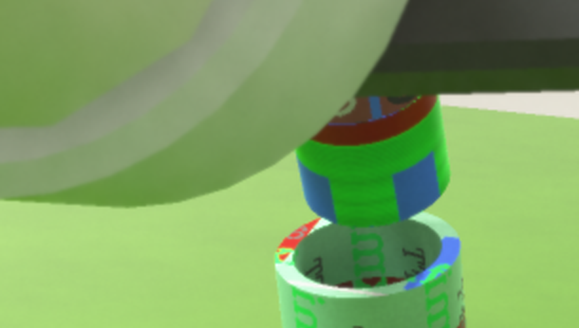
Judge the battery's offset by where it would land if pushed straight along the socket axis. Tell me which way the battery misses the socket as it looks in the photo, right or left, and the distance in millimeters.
Right, 3 millimeters

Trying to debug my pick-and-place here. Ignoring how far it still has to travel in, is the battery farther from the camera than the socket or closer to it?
Farther

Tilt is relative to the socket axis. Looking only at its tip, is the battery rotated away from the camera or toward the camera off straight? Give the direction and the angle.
Away from the camera, 9°

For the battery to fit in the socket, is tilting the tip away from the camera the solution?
No

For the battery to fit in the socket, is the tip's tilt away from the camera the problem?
Yes

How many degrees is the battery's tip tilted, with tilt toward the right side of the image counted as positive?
4°

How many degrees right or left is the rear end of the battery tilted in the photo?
4° left.
